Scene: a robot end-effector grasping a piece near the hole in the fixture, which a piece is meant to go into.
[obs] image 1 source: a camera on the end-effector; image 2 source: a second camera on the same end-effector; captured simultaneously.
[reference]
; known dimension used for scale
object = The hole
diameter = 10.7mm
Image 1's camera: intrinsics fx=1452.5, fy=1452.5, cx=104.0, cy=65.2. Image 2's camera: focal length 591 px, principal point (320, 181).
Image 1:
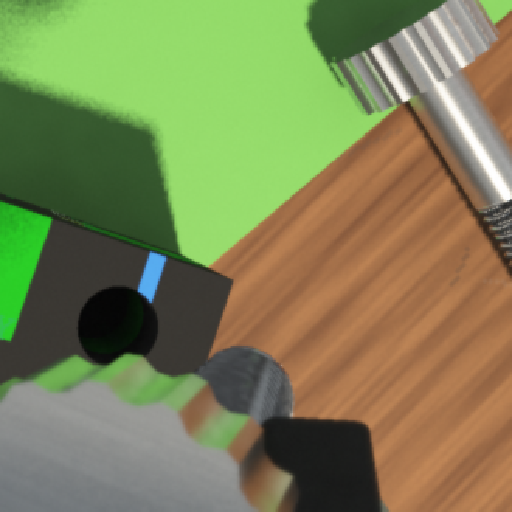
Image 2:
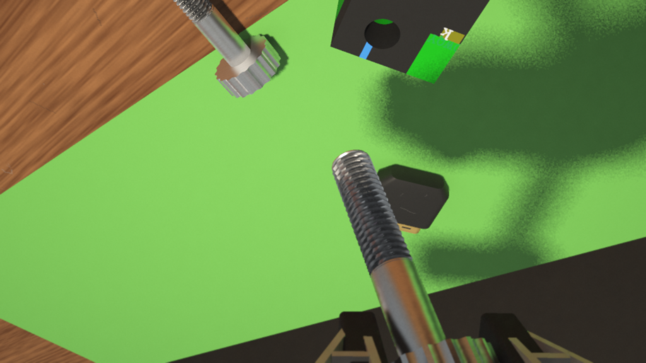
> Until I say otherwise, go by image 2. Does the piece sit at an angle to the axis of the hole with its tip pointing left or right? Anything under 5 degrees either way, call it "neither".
left
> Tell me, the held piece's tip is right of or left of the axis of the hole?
left
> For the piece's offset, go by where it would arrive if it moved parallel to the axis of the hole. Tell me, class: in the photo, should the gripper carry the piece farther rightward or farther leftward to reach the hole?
It should carry it farther rightward.
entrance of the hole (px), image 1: (117, 327)
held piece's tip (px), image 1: (244, 397)
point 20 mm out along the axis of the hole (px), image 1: (141, 351)
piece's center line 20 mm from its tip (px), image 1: (207, 441)
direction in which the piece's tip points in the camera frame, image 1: [0.24, 0.04, 0.97]
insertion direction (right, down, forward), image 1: [-0.13, 0.04, 0.99]
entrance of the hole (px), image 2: (382, 34)
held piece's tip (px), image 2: (350, 162)
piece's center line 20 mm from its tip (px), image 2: (376, 228)
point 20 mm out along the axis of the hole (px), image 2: (378, 78)
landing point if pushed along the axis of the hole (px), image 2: (365, 34)
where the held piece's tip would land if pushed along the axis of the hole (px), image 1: (155, 323)
